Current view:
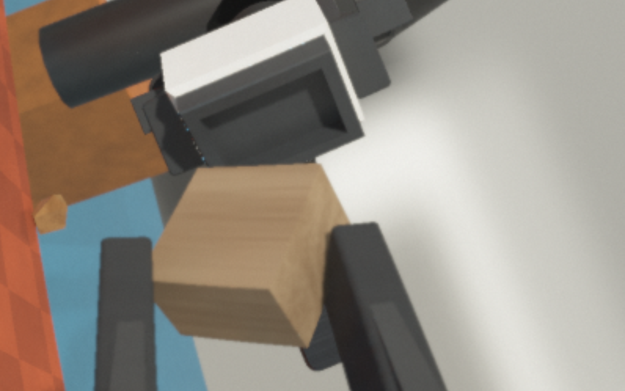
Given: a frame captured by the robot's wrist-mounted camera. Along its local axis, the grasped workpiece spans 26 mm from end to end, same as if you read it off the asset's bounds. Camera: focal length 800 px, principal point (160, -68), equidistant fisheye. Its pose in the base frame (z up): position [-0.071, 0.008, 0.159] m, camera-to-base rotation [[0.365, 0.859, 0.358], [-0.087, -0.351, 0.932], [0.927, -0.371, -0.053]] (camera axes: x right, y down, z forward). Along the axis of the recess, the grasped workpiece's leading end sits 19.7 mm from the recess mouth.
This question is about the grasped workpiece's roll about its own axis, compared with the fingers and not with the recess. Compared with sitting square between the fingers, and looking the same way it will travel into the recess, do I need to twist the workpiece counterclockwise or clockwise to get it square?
clockwise

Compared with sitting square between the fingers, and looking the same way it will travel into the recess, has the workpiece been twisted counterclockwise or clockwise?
counterclockwise

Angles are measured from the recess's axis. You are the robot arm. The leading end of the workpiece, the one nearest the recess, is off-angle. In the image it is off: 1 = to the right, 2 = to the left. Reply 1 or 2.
1

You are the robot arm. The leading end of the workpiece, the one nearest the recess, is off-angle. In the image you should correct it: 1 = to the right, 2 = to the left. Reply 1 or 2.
2

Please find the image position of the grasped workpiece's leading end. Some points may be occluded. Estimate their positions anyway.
(274, 197)

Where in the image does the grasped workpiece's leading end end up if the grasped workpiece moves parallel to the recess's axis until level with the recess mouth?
(257, 135)

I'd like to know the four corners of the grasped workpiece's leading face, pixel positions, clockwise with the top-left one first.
(197, 167), (321, 162), (352, 225), (234, 226)

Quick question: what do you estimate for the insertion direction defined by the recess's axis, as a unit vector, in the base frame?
[0.00, 1.00, 0.03]

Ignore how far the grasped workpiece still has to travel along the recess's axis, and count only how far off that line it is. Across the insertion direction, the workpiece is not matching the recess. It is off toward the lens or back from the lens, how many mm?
Back from the lens, 1 mm.

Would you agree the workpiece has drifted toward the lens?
No

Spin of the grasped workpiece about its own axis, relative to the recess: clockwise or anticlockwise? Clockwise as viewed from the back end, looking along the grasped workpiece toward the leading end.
Anticlockwise

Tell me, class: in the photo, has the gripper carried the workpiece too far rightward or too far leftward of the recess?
It has carried it too far leftward.

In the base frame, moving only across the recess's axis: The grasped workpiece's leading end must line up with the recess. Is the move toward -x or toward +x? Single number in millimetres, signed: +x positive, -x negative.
0

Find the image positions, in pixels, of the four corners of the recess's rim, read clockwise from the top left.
(199, 119), (321, 68), (347, 132), (232, 180)

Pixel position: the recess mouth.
(275, 127)

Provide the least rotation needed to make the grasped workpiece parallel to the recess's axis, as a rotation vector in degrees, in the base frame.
[-31, 0, -2]

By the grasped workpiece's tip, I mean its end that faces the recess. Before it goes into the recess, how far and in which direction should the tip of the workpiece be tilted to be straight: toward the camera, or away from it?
5° away from the camera

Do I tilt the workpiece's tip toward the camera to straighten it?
No.
